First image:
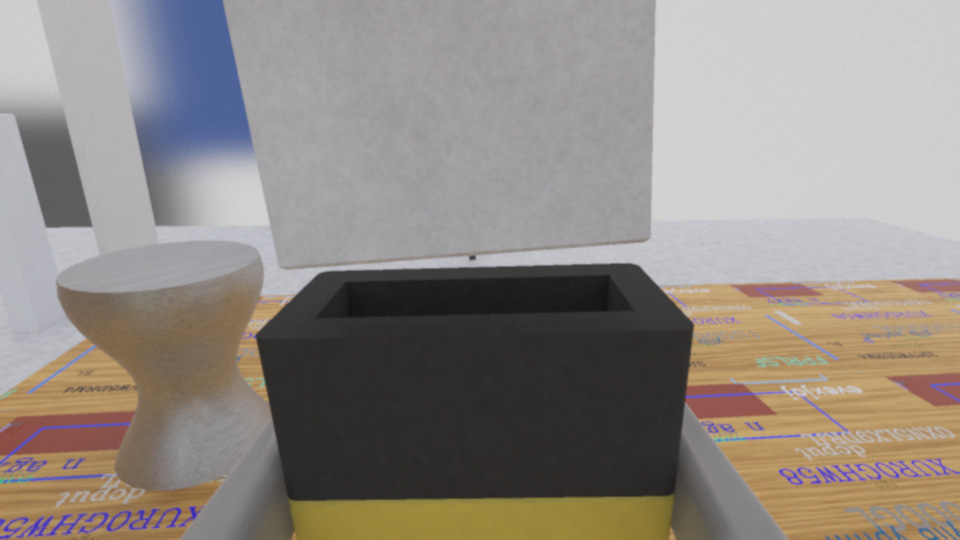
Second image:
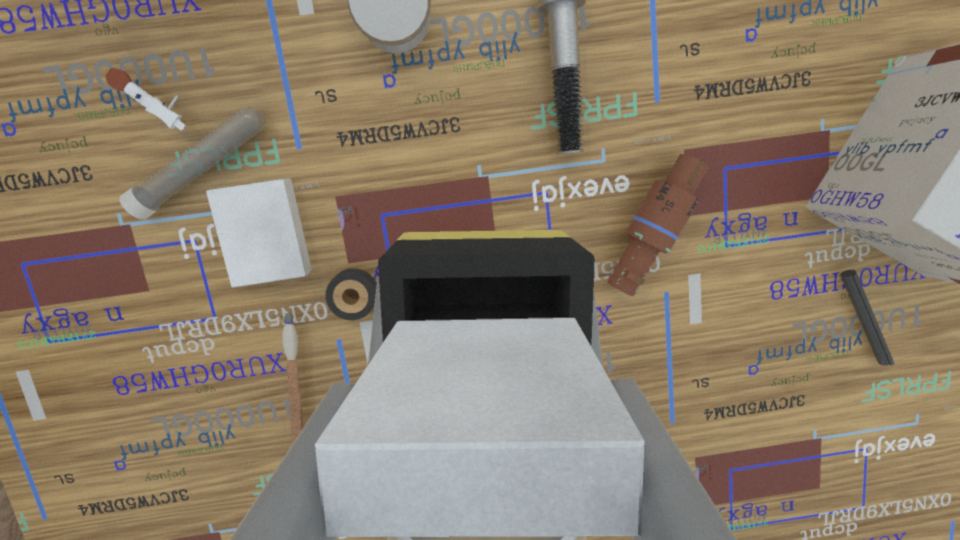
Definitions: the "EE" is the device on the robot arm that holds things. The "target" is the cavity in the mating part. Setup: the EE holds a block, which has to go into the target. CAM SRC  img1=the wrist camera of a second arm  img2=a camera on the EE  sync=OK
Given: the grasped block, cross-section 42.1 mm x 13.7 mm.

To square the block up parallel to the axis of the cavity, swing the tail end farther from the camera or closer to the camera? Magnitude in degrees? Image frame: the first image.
2° closer
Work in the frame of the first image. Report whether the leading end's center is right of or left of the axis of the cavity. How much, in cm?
0.10 cm left
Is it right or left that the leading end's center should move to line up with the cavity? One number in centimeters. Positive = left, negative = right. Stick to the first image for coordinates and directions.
-0.10
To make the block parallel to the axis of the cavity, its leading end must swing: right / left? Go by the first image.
left
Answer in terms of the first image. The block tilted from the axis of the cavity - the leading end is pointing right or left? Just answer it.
right
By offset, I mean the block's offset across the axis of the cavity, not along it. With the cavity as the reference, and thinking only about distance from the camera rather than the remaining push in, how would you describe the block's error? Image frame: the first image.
Closer to the camera than the target
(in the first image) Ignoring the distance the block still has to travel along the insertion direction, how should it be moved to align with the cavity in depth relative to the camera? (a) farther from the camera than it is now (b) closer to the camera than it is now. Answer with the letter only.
a
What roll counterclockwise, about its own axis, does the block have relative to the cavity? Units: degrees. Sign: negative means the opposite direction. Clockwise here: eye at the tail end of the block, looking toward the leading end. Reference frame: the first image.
1
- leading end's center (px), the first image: (465, 243)
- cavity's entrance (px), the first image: (474, 294)
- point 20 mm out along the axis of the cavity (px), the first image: (469, 156)
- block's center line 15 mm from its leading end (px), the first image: (453, 119)
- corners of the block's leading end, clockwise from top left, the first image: (286, 270), (321, 244), (614, 221), (643, 242)
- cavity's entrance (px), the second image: (487, 304)
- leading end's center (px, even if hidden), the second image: (486, 346)
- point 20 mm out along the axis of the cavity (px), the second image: (490, 330)
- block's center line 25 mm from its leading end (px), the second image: (484, 390)
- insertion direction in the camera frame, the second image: [-0.02, -0.22, 0.98]
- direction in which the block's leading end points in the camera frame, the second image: [0.03, -0.19, 0.98]
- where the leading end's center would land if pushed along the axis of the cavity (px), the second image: (485, 331)
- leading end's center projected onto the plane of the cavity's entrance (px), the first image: (468, 315)
